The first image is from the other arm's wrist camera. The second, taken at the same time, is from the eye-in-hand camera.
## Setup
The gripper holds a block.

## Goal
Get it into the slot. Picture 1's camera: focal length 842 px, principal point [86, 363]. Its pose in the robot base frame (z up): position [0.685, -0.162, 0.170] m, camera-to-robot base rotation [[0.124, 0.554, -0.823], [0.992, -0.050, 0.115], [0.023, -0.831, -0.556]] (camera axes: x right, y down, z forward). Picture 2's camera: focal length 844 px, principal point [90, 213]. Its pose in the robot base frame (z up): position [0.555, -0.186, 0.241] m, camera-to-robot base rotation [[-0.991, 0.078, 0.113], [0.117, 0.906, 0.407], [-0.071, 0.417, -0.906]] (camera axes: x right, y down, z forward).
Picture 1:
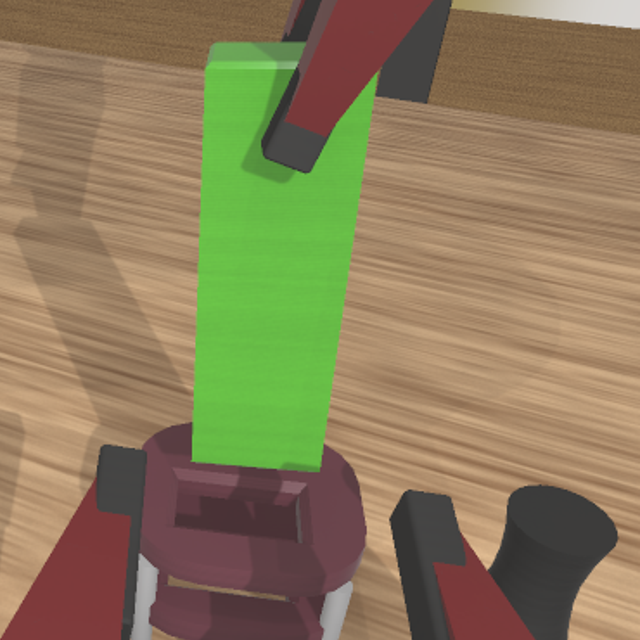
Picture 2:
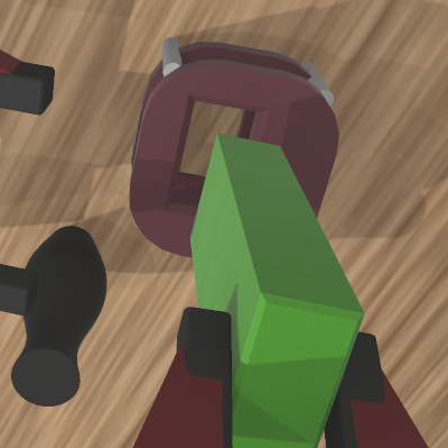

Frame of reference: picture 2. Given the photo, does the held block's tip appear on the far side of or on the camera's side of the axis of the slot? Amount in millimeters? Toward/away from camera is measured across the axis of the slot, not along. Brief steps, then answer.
Picture 2: leading end at [233, 191], slot at [214, 161]
Picture 1: leading end at [254, 448], slot at [238, 504]
Let g be the gap along the axis, d the offset away from picture 2's camera, and s the offset to the right in picture 2
s ≈ 3.2 mm
In picture 2 it looks 8.1 mm out along the axis: 0.37 g + 0.93 d - 0.02 s = 8.1
In picture 1 it looks 13.1 mm out along the axis: 0.74 g + 0.32 d + 0.59 s = 13.1
Solving: g = 13.7 mm, d = 3.3 mm
Answer: 3.3 mm to the far side
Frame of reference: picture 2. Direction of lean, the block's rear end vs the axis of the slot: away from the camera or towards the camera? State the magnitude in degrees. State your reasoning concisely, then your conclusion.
If it were straight, the block would be seen about 24° from end-on
It's seen about 20° from end-on
Its rear end leans 24 - 20 = 4° towards the camera, so its leading end points away from the camera
Answer: 4° towards
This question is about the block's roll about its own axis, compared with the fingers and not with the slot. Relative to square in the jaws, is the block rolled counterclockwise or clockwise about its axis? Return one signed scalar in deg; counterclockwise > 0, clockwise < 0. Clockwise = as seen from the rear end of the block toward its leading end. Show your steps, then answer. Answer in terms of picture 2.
Across its leading end, its midline runs from [206, 186] to [260, 197]
Square in the fingers, that would run from [206, 187] to [260, 195]
So it's rolled about 4° clockwise
Answer: -4
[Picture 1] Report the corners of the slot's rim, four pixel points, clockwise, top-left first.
[179, 473], [299, 487], [303, 537], [174, 521]
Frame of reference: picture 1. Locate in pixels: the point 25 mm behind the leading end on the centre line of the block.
[263, 356]
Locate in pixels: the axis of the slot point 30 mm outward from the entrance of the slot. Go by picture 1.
[256, 400]
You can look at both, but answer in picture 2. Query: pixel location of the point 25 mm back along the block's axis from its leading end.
[244, 230]
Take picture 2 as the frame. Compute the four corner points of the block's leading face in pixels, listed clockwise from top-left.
[219, 136], [274, 147], [247, 244], [194, 233]
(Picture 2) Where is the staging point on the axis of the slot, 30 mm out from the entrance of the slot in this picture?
[223, 209]
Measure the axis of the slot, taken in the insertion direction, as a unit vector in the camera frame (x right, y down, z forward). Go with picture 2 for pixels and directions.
[0.07, -0.42, 0.91]
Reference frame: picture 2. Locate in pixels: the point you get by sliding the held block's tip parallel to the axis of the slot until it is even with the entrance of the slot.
[229, 171]
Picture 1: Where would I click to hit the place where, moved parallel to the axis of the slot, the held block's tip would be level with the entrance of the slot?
[247, 492]
